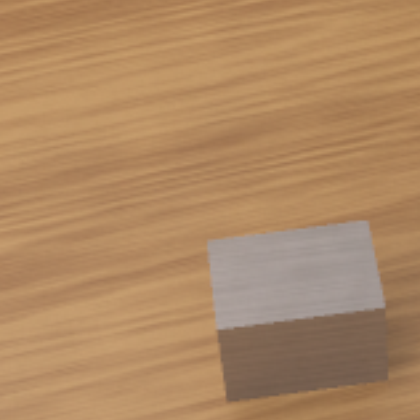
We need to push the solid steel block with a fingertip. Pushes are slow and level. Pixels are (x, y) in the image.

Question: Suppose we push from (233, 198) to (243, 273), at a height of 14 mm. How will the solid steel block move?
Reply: It slides, and turns counterclockwise by about 10° (seen from above).
